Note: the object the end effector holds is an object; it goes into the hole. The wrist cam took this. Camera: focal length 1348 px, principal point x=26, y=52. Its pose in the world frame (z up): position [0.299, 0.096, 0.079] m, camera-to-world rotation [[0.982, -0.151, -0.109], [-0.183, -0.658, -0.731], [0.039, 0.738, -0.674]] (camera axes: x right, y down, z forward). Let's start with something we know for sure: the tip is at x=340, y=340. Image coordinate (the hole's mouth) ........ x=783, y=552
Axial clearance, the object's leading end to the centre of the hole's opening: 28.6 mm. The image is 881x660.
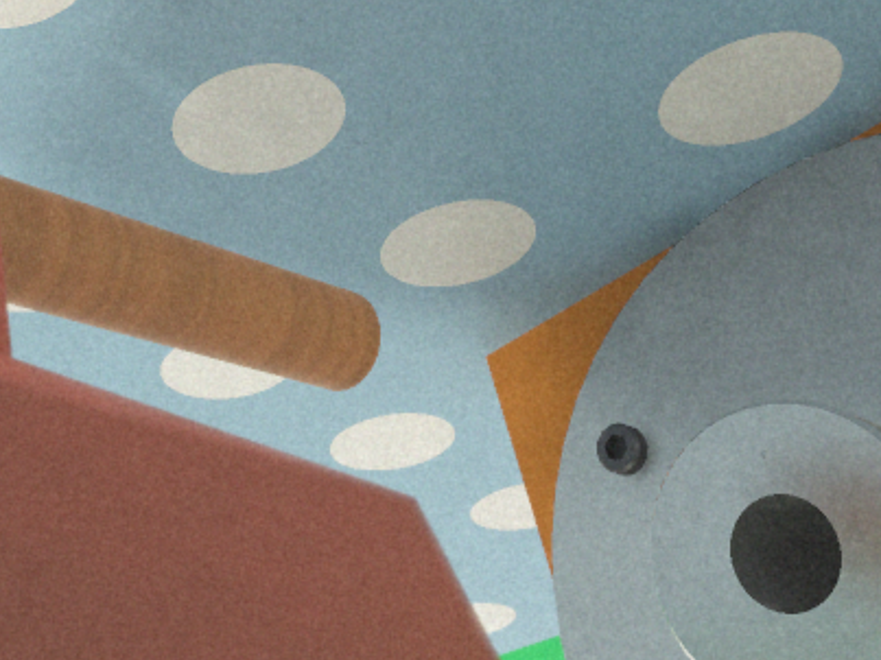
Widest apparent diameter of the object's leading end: 101 px
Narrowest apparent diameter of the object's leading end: 77 px
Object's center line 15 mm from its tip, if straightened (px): x=170, y=282
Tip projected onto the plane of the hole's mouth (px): x=609, y=432
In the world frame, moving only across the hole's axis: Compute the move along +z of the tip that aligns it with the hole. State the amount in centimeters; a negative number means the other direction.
1.3
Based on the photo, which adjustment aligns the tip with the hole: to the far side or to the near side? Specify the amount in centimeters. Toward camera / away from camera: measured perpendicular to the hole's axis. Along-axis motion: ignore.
1.5 cm to the near side
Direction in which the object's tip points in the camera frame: [0.79, 0.31, 0.53]
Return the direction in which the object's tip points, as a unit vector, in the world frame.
[0.67, -0.74, -0.10]
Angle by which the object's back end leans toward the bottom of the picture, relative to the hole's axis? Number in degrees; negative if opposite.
2
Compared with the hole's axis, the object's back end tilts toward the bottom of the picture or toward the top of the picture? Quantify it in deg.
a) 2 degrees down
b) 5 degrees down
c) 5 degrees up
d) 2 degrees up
a
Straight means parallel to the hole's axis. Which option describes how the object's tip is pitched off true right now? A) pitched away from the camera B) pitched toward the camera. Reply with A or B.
A
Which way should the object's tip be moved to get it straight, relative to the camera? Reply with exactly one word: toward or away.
toward
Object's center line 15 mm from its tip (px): x=184, y=293
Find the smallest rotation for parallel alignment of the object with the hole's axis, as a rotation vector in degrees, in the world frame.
[-4, -4, 4]
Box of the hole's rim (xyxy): [730, 493, 841, 613]
